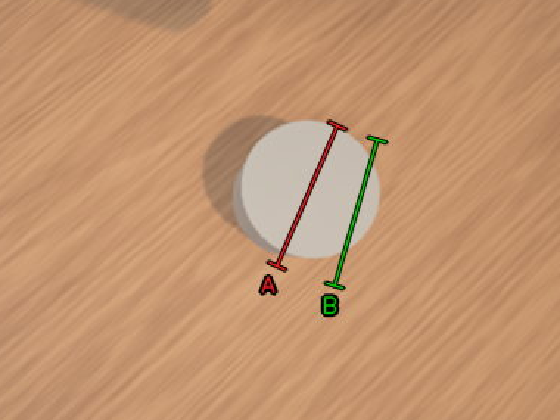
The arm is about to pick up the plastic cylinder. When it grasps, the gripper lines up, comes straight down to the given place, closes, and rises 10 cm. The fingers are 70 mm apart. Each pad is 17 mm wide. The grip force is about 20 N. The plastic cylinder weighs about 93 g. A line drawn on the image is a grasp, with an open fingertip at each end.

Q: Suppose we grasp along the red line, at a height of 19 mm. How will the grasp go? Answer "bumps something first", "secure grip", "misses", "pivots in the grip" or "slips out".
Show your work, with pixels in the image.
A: Open fingertips: (276, 266) and (337, 125)
Way in: clear.
The fingers overlap it by 24 mm from their tips.
Width at the pads: 54 mm
Once gripped, the pads press on it head-on.
Weight: about 93 g
Center of mass: (298, 193), 4 mm horizontally from the middle of where it's gripped
The pads can hold that.
Answer: secure grip
